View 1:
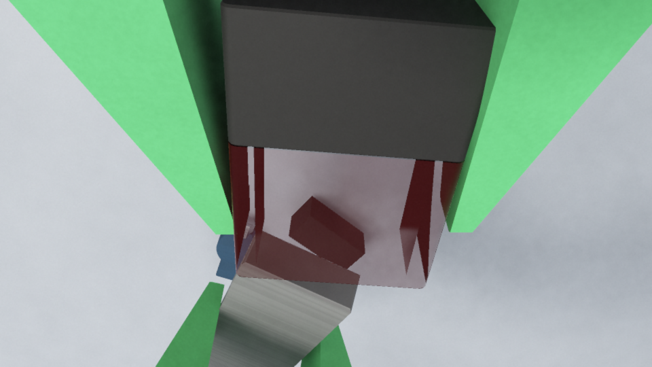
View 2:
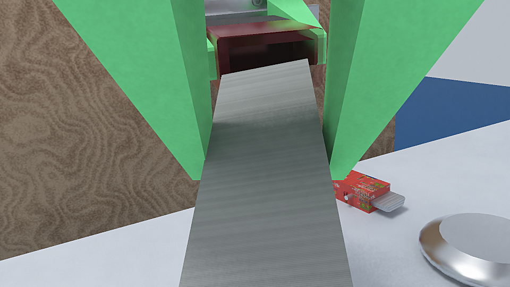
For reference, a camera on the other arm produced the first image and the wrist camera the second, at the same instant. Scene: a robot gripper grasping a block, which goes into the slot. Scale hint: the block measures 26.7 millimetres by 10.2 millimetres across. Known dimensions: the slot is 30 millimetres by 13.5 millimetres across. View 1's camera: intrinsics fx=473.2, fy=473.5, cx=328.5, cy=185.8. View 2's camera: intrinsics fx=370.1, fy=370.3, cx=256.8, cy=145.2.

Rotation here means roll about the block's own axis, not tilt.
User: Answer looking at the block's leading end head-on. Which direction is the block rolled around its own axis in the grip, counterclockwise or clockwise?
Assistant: clockwise
